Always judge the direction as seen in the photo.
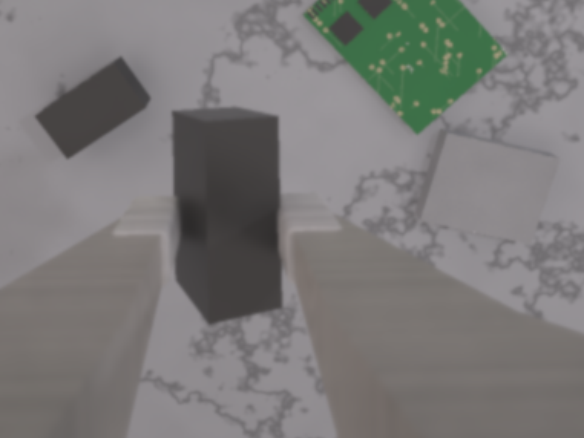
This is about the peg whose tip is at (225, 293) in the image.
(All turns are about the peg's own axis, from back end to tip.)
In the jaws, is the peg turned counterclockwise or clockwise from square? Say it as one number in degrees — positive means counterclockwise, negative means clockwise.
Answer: 22
